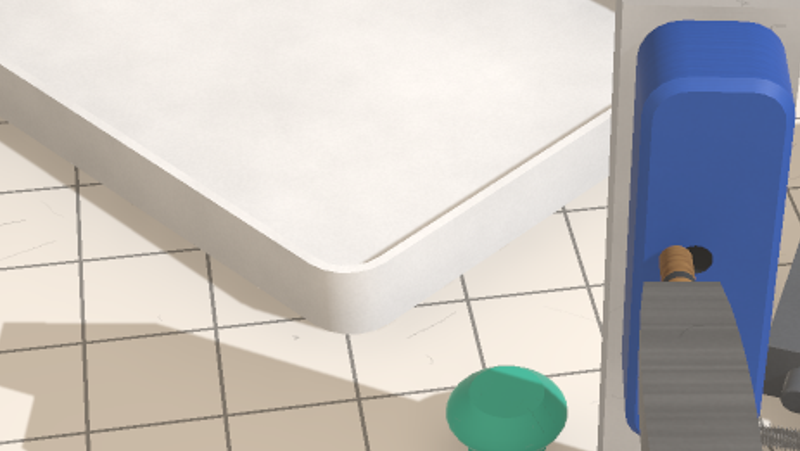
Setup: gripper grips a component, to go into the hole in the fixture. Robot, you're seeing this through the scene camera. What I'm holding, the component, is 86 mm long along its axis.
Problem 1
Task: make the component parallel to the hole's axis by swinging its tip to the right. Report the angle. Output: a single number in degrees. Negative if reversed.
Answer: +1

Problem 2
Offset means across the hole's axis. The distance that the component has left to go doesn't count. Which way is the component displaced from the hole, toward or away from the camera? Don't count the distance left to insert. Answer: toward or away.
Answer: toward

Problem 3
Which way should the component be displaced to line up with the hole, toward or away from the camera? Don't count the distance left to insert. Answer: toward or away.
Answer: away

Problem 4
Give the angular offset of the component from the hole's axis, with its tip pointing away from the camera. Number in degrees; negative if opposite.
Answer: +8

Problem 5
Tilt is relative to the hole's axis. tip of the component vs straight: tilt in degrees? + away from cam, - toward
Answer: +8°
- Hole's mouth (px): [694, 259]
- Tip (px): [675, 259]
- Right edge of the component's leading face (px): [692, 257]
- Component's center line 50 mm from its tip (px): [698, 432]
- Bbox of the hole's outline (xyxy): [676, 245, 713, 273]
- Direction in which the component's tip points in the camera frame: [-0.10, -0.58, 0.81]
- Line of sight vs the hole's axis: 40°
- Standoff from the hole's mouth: 1 mm
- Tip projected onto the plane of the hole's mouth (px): [675, 255]
